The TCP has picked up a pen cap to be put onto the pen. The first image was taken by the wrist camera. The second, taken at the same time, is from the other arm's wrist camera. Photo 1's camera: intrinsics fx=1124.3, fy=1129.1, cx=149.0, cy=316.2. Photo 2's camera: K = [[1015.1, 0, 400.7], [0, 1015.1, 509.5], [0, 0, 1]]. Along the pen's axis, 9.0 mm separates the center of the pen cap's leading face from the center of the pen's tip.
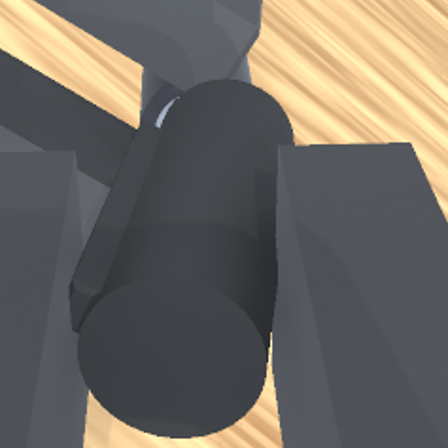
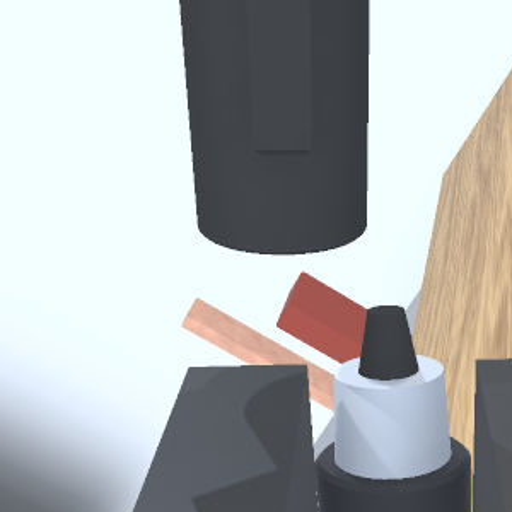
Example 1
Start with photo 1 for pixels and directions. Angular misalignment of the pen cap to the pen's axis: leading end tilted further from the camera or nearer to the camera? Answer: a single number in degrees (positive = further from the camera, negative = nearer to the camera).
1
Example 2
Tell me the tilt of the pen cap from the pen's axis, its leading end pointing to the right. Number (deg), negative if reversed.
8
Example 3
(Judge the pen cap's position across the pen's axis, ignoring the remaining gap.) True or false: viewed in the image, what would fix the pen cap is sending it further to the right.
False
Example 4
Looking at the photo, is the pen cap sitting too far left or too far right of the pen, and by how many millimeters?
Too far right, 3.3 mm
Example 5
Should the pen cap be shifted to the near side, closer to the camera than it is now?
No
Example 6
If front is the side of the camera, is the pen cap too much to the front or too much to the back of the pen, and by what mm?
Too much to the front, 8.9 mm.
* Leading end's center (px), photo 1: [226, 143]
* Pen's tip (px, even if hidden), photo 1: [202, 183]
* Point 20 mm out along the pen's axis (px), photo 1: [207, 261]
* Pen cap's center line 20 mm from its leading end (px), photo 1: [206, 222]
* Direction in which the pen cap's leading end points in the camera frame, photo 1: [0.16, -0.52, 0.84]
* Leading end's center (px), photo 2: [283, 227]
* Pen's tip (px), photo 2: [385, 310]
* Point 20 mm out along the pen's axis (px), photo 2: [375, 92]
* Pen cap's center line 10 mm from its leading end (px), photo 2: [279, 114]
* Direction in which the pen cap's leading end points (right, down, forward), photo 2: [-0.03, 0.83, 0.55]
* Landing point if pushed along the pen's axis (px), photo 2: [291, 321]
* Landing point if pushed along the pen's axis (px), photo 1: [223, 113]
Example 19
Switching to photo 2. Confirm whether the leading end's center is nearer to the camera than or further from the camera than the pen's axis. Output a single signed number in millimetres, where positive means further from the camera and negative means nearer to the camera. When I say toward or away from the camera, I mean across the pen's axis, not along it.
-2.1
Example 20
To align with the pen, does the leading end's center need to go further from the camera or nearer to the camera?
Further
